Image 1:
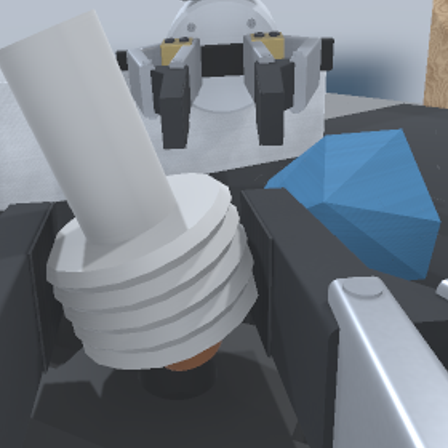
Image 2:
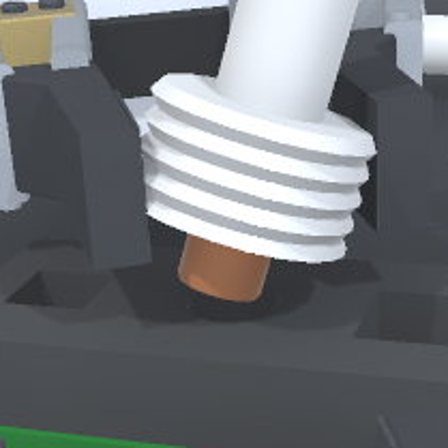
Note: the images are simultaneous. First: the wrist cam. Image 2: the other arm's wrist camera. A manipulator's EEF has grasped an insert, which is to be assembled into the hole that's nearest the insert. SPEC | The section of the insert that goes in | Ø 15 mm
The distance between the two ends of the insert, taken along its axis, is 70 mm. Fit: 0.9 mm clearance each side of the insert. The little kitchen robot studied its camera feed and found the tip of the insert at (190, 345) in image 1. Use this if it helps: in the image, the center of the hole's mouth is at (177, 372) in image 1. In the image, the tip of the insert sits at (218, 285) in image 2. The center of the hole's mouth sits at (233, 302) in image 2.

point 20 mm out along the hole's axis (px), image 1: (173, 287)
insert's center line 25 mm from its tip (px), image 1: (145, 248)
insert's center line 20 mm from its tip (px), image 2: (248, 176)
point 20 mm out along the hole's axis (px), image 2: (227, 196)
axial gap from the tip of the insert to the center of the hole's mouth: 4.7 mm
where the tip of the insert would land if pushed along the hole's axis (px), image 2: (219, 309)
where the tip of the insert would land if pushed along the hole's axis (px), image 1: (191, 364)

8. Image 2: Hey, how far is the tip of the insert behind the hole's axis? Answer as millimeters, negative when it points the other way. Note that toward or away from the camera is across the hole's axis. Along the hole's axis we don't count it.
-2.8

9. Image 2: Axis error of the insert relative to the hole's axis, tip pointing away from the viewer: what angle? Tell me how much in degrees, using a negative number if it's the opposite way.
-6.0

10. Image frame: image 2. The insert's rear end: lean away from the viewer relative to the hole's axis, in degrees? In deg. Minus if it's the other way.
6.0

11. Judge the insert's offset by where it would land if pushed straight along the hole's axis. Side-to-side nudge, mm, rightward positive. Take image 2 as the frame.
2.5 mm

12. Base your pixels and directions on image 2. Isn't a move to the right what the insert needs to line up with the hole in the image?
Yes

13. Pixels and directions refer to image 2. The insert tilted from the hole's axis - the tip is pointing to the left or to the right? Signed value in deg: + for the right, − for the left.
-18.5

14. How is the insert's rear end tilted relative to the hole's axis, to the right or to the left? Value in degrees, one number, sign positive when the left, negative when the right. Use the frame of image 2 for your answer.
-18.5
